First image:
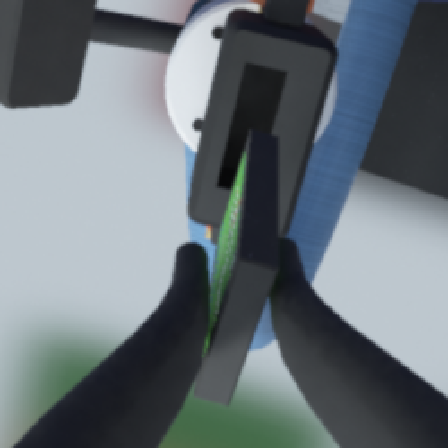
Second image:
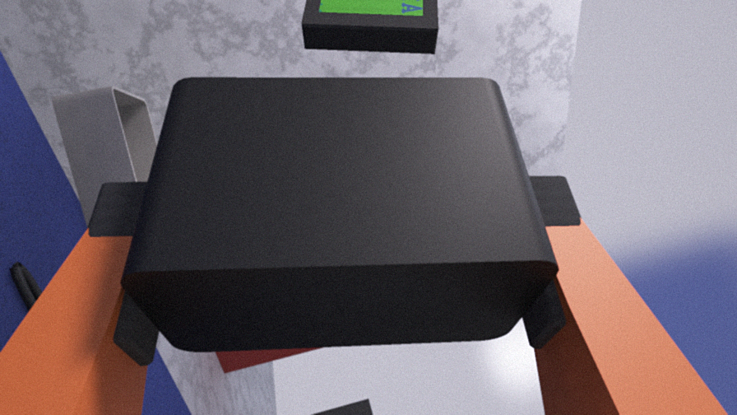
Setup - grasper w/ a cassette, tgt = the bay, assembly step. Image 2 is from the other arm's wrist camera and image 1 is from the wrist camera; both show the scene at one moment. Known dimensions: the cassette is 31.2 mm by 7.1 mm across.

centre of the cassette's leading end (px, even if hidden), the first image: [246, 188]
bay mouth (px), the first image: [251, 131]
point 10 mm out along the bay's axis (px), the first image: [252, 139]
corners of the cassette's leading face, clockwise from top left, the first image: [252, 130], [276, 137], [241, 242], [219, 236]
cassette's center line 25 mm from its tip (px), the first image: [242, 232]
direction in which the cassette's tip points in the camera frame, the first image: [0.07, -0.48, 0.87]
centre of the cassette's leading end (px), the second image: [369, 40]
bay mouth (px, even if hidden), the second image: [332, 119]
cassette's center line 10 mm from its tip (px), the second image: [371, 14]
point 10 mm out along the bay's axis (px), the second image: [332, 86]
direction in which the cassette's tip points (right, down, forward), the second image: [-0.05, 0.84, -0.55]
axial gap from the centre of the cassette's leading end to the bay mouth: 26.0 mm
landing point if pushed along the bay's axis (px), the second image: [377, 120]
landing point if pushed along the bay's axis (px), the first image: [244, 161]
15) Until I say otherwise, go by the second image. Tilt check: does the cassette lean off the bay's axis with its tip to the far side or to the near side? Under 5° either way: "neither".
neither
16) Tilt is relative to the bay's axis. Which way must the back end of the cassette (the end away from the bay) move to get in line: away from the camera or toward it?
Away from the camera
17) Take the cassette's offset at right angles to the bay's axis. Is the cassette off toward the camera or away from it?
away
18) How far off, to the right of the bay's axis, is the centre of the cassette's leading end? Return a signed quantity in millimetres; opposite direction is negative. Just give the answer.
+8.8
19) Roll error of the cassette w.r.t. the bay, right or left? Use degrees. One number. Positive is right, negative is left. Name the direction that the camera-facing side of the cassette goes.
-3
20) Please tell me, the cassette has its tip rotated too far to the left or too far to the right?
Too far to the left.
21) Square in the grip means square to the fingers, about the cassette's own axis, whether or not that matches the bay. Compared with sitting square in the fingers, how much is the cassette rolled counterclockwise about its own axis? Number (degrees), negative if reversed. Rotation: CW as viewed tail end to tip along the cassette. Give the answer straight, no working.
-18
